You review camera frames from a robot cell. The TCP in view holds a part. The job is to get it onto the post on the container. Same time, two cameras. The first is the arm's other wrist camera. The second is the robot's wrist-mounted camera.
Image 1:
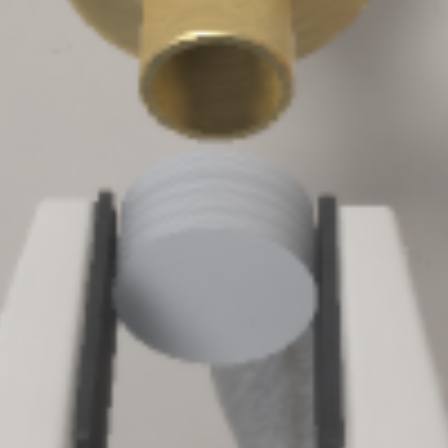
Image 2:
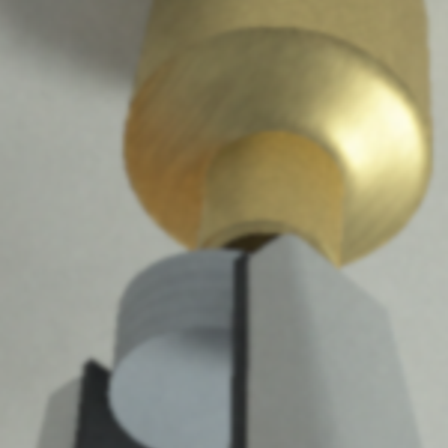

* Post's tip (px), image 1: (216, 90)
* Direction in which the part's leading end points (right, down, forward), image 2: [0.00, -0.69, 0.72]
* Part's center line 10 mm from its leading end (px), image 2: (211, 386)
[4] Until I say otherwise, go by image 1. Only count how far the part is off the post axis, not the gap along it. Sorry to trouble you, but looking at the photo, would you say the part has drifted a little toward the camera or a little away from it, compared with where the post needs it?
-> away
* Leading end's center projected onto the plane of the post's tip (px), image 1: (218, 134)
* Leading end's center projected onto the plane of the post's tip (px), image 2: (222, 243)
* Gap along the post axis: 13 mm
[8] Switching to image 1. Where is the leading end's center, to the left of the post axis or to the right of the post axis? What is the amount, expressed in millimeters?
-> 0 mm
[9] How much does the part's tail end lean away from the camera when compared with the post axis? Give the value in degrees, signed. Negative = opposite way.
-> -4
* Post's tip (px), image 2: (266, 278)
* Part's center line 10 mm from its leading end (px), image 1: (215, 288)
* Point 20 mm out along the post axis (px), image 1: (214, 229)
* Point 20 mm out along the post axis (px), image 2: (255, 402)
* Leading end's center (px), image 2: (213, 318)
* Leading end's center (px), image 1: (217, 219)
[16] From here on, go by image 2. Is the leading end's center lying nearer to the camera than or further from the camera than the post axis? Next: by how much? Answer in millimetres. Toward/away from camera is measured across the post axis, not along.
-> Nearer, 5 mm
